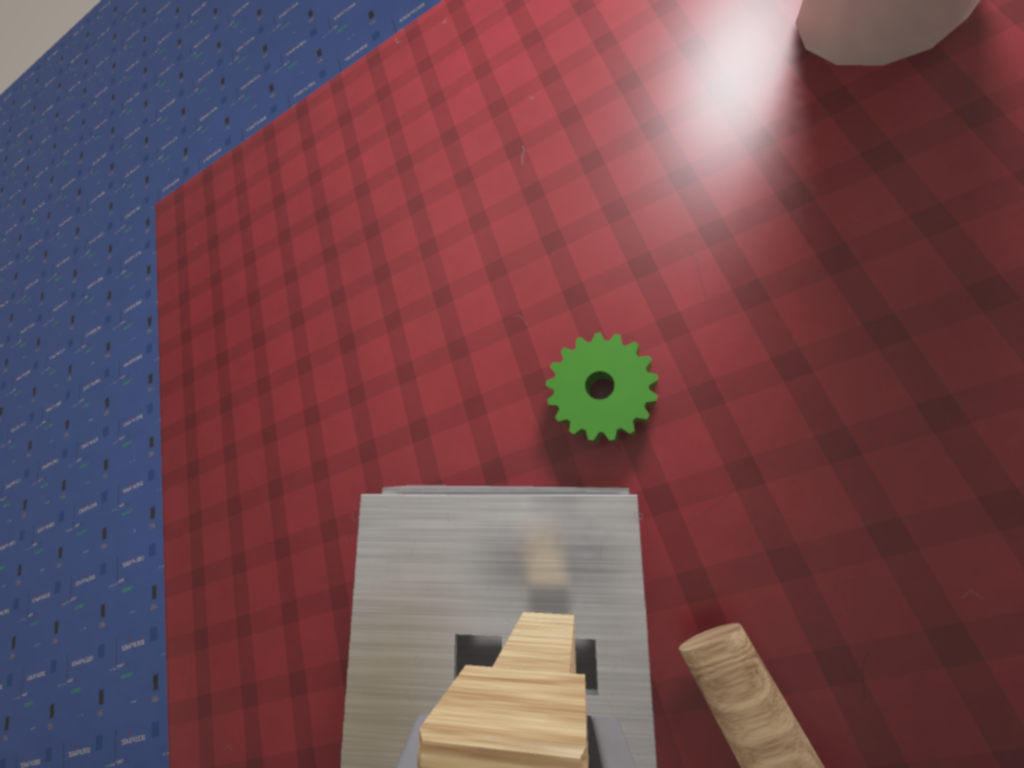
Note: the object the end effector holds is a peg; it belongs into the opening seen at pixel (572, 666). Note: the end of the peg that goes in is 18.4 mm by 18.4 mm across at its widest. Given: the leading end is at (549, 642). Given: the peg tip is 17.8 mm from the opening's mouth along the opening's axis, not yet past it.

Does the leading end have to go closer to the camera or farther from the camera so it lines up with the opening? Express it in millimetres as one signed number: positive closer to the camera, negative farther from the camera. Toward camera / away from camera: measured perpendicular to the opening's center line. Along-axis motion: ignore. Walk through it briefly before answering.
Leading end at (549, 642), opening at (572, 666)
Gap along the axis ≈ 17.8 mm
Pushed straight in, it lands at (549, 622)
Its miss has a component of 43.3 px closer to the camera
Scale that way ≈ 2.83 px/mm
Offset = 43.3 / 2.83 = 15.3 mm
So: -15.3

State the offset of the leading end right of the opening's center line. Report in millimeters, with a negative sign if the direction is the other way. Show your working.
Leading end at (549, 642), opening at (572, 666)
Gap along the axis ≈ 17.8 mm
Pushed straight in, it lands at (549, 622)
Its miss has a component of 20.6 px left
Scale that way ≈ 2.53 px/mm
Offset = 20.6 / 2.53 = 8.1 mm
So: -8.1

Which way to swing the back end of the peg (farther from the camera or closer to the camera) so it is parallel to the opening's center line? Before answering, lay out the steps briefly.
If it were straight, the peg would be seen about 22° from end-on
It's seen about 17° from end-on
Its back end leans 22 - 17 = 5° closer to the camera, so its leading end points farther from the camera
So: Farther

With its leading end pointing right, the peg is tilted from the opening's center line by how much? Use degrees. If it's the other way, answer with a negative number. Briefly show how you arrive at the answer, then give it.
Leading end at (549, 642)
50 mm back along its center line: (531, 713)
If it were straight, that would be at (547, 739)
The difference has a component of 15.1 px left
At about 4.31 px/mm, that's 15.1 / 4.31 = 3.5 mm
Its back end leans asin(3.5 / 50) = 4° that way, so its leading end points right
So: 4
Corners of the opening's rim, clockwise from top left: (546, 637), (595, 639), (598, 695), (547, 693)
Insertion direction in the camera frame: [0.10, 0.21, 0.97]
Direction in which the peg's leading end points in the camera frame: [0.17, 0.30, 0.94]
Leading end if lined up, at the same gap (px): (574, 692)
